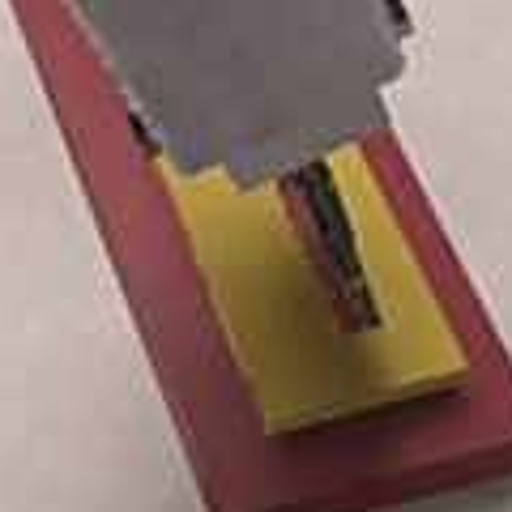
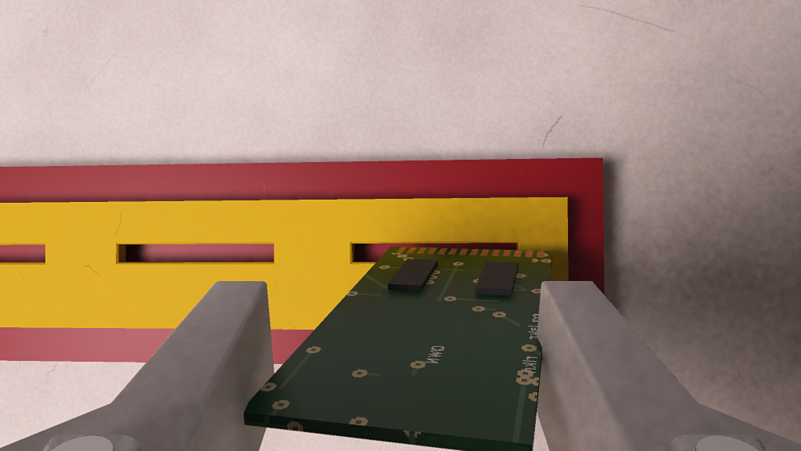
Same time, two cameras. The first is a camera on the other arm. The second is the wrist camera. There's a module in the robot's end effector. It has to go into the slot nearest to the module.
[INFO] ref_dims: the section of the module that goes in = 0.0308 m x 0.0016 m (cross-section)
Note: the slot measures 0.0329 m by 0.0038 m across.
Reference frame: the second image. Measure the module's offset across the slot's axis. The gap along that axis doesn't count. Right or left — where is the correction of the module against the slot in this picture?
Left
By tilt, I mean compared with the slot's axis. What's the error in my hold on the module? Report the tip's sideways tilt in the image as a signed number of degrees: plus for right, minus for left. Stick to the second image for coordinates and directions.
11°
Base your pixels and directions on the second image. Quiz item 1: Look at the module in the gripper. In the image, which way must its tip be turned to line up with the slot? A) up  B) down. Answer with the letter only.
B
